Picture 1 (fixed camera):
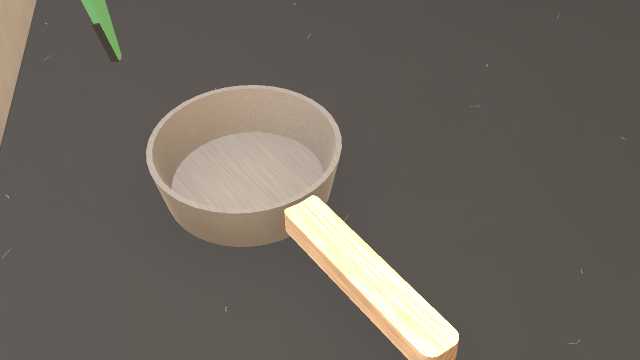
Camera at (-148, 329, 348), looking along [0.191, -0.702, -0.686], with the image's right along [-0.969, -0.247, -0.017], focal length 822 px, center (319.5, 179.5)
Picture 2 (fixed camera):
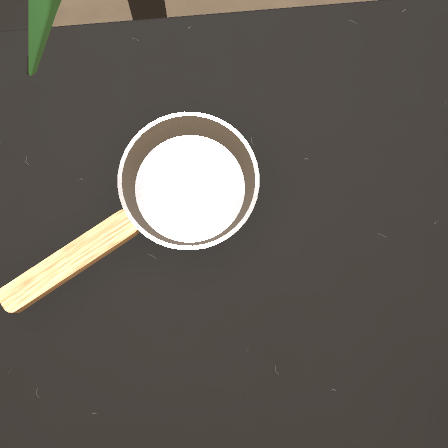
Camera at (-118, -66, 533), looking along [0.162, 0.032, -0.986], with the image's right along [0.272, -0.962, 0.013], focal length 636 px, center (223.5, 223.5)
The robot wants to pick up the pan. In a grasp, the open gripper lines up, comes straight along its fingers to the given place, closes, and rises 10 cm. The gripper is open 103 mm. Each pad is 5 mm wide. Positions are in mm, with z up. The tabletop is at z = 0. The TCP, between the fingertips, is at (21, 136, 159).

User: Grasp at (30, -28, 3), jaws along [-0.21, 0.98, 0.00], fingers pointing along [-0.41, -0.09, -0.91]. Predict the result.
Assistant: A finger hits the pan on the way in.
